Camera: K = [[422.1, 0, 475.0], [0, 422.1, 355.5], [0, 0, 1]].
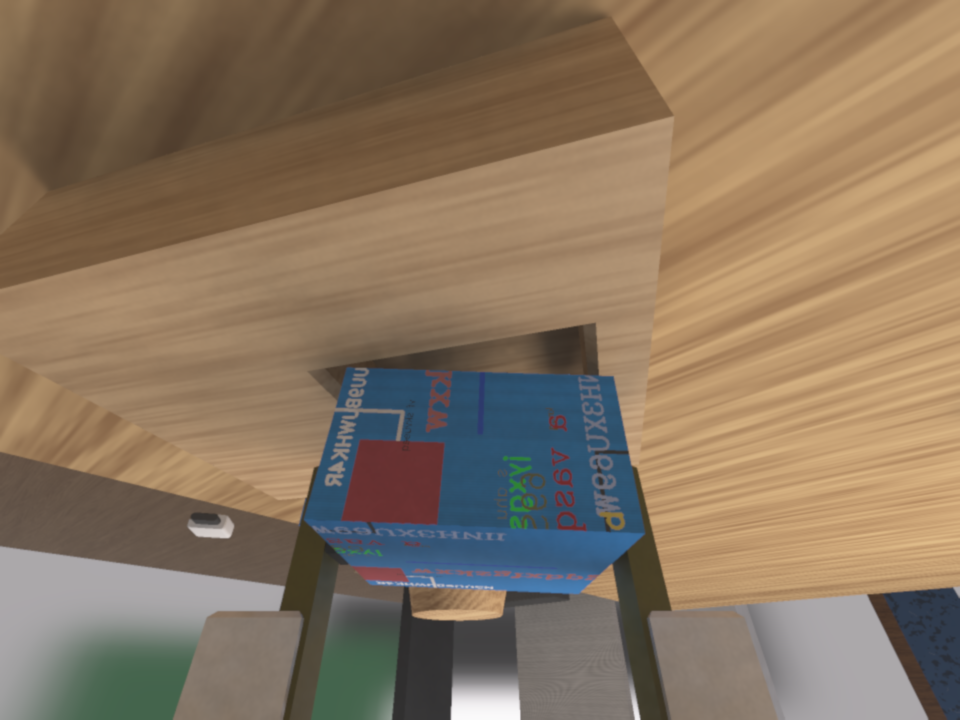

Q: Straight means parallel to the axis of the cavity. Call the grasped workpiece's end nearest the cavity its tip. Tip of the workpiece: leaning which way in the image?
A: Right

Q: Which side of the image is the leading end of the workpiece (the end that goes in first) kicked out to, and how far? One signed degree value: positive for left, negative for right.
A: -2°

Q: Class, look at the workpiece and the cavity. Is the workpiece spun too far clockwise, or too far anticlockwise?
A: clockwise
